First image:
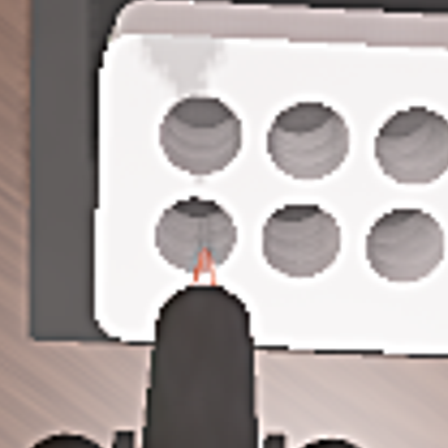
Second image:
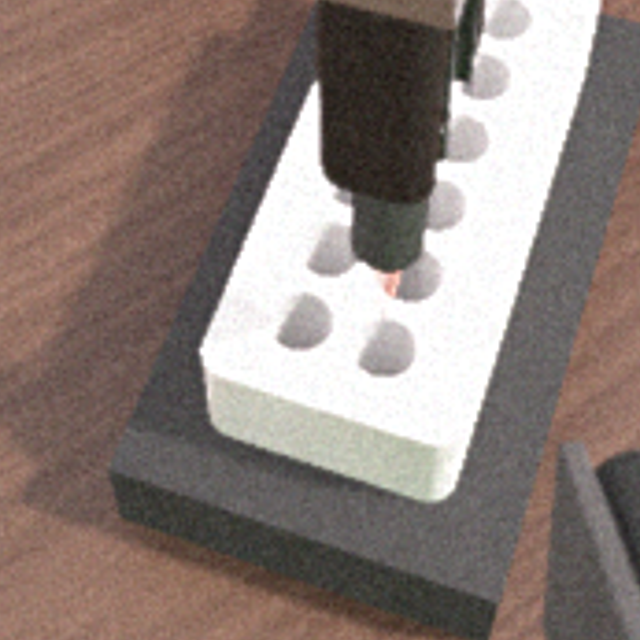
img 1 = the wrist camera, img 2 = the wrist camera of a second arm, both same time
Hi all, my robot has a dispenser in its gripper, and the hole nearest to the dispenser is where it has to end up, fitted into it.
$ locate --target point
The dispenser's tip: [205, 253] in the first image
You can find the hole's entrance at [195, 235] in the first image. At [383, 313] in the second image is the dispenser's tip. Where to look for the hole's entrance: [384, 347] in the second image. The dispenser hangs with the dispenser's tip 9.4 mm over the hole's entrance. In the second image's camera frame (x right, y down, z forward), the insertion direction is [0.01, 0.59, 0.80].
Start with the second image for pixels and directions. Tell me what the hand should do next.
It's lined up and straight, so slide it straight in.
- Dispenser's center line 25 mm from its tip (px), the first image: [203, 326]
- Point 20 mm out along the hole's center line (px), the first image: [193, 288]
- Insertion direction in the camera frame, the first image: [-0.02, -0.29, 0.96]
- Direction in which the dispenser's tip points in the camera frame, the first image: [-0.02, -0.29, 0.96]
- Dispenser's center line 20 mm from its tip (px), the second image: [386, 257]
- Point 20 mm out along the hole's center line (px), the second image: [388, 294]
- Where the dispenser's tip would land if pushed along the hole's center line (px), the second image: [381, 338]
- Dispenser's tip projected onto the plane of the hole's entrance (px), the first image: [206, 230]
